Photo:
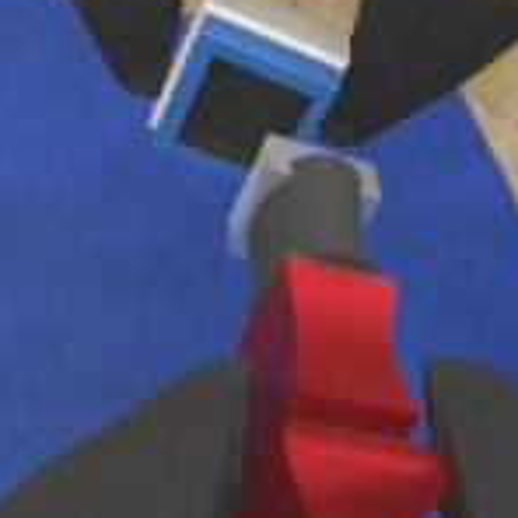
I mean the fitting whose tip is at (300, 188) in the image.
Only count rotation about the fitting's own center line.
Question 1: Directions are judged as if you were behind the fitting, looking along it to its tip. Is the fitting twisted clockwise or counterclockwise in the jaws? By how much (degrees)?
24° clockwise
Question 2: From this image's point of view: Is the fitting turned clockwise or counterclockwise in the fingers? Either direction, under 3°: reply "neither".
clockwise
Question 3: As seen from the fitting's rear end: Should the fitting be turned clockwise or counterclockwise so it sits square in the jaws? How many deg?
24° counterclockwise
